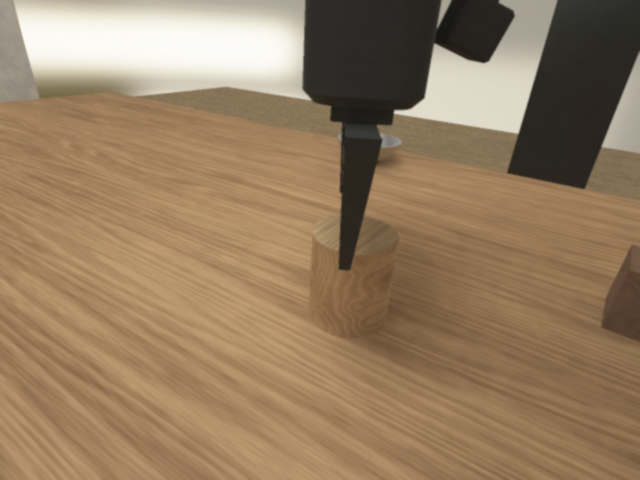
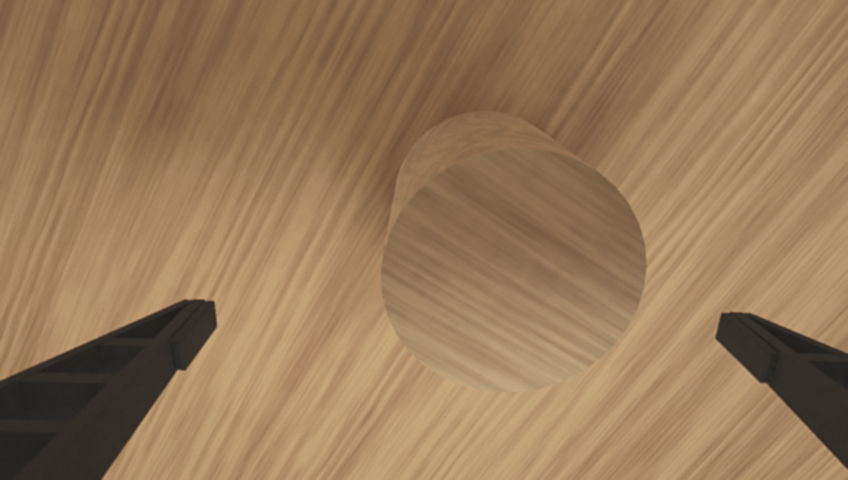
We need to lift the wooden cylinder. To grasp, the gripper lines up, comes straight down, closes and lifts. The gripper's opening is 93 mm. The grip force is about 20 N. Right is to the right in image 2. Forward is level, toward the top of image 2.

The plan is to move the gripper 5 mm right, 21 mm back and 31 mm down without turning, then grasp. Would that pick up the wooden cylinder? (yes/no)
no
